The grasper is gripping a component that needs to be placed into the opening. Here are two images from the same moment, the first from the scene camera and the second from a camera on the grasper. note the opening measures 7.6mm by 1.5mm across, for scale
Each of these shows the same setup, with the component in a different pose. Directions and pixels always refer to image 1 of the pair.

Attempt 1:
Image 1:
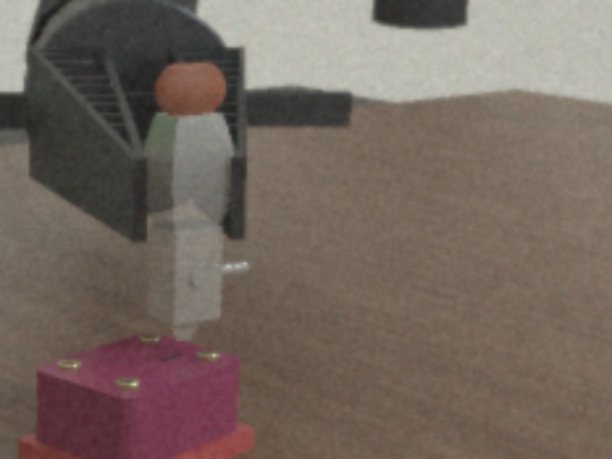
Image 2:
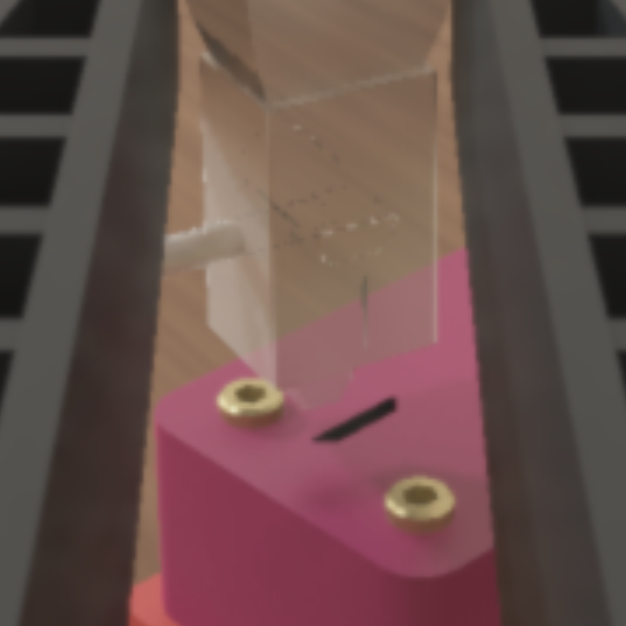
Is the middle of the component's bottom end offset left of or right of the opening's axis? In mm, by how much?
Right, 2 mm

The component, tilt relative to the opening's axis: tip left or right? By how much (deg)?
0°
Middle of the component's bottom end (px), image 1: [183, 340]

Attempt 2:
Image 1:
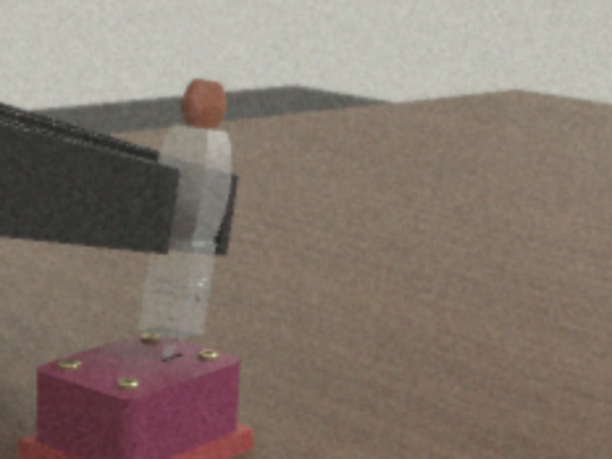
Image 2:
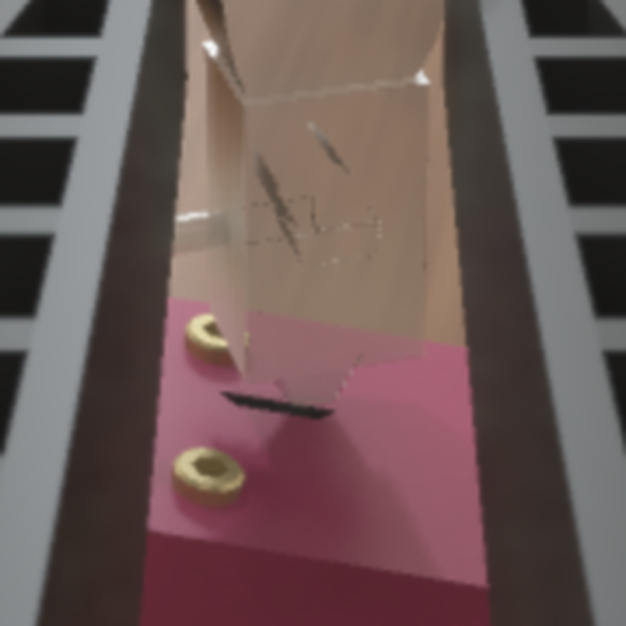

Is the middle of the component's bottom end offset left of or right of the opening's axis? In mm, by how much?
Left, 1 mm

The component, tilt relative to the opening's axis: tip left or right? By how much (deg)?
Left, 7°
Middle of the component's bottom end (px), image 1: [166, 358]

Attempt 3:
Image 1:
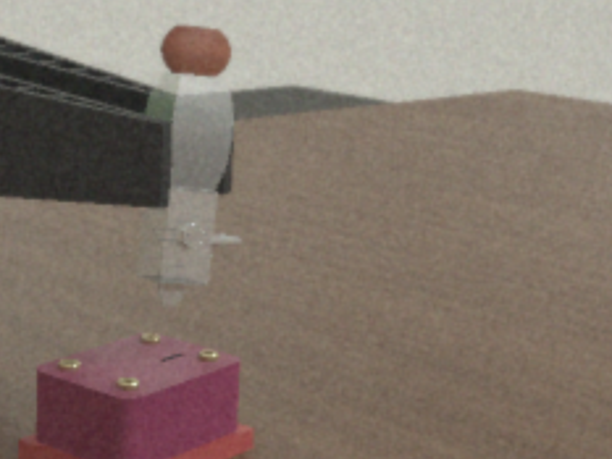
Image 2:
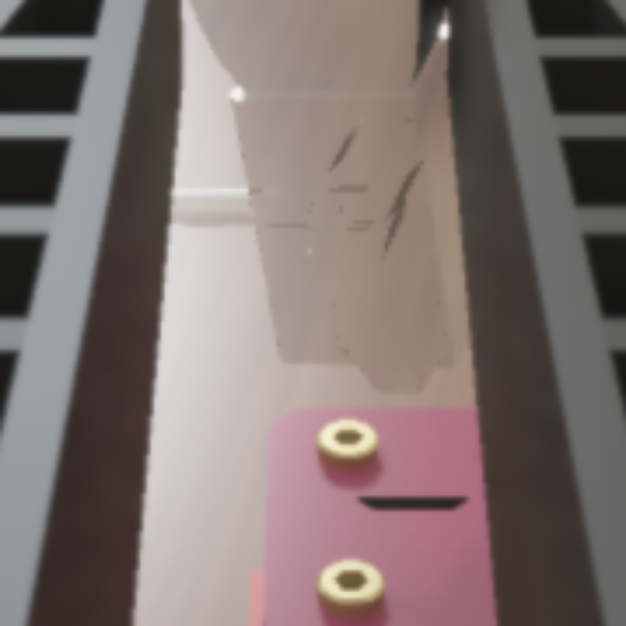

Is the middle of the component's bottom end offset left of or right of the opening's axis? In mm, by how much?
Left, 1 mm

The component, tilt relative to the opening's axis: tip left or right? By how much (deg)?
Left, 5°
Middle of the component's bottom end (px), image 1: [169, 305]

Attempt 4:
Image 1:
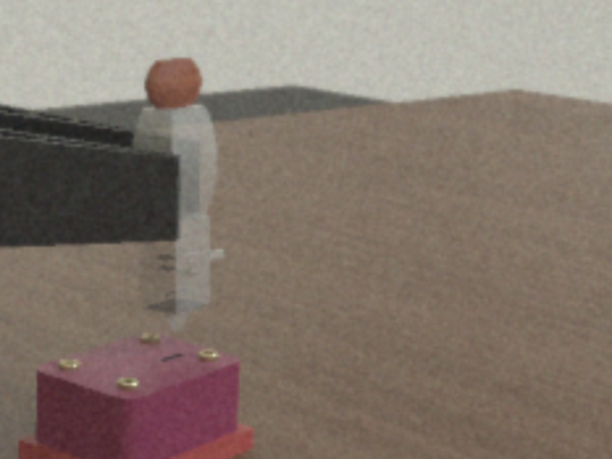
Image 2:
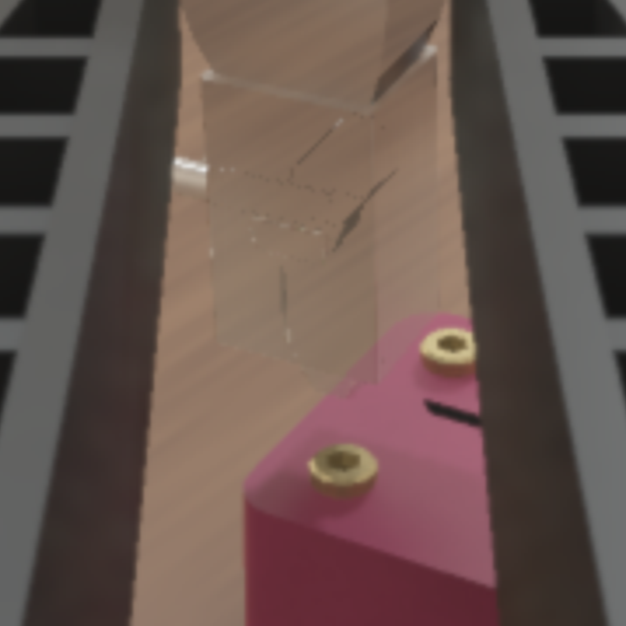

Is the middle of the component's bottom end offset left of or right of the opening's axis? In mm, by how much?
Right, 1 mm

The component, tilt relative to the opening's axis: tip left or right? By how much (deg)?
Right, 2°
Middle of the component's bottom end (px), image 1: [176, 330]

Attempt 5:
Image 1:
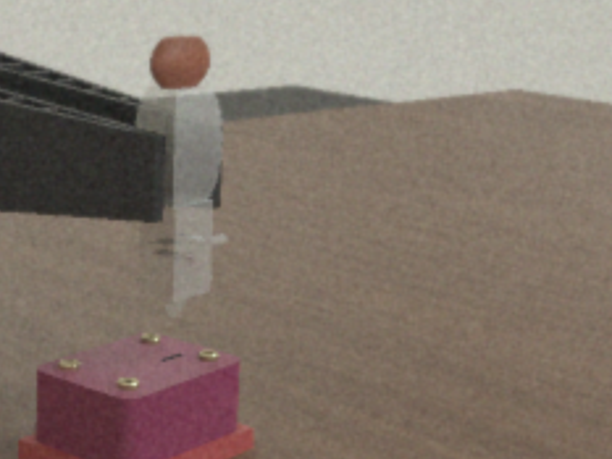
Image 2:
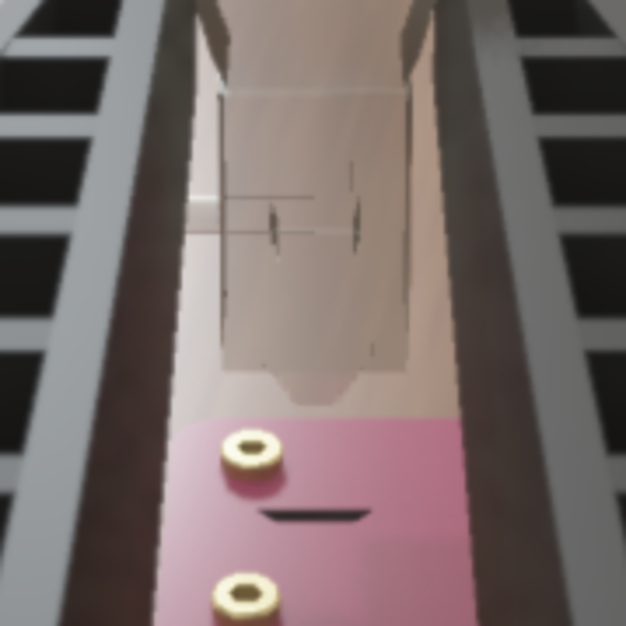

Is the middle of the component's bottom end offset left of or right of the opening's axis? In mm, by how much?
0 mm

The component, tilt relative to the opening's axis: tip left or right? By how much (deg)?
0°
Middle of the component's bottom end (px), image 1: [173, 316]
